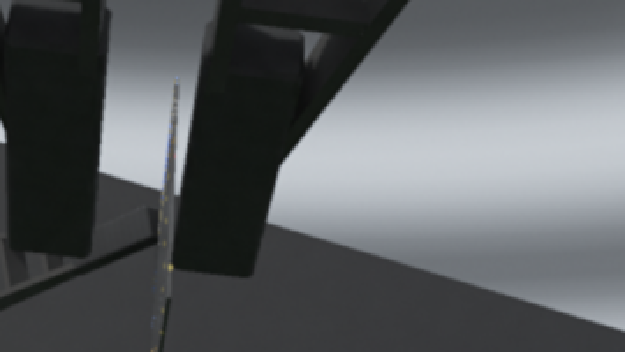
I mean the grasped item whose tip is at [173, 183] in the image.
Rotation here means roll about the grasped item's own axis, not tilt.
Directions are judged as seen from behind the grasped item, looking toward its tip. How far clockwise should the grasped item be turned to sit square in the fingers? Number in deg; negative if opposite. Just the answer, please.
14
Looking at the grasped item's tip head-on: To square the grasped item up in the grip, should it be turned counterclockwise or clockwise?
counterclockwise
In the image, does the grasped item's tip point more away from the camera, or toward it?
toward
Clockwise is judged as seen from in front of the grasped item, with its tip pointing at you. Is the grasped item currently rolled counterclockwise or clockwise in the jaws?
clockwise
